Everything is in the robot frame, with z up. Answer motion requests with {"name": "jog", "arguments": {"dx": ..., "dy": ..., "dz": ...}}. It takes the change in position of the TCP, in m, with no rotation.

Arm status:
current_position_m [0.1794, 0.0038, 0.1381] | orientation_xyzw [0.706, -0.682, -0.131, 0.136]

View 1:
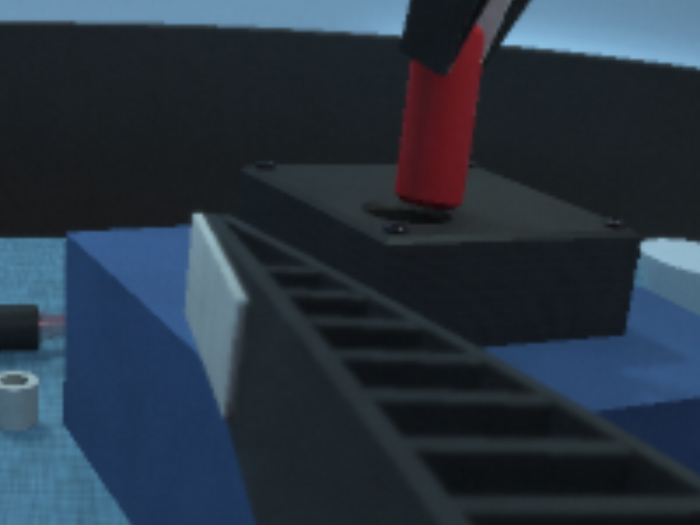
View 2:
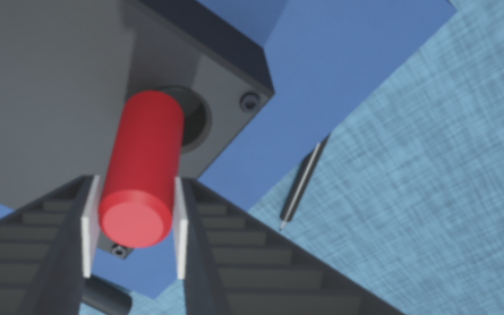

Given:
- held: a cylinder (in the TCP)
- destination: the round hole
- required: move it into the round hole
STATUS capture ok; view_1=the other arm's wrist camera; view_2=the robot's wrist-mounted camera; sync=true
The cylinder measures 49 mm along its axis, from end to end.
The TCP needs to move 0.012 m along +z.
{"name": "jog", "arguments": {"dx": 0.0000, "dy": 0.0000, "dz": 0.0120}}
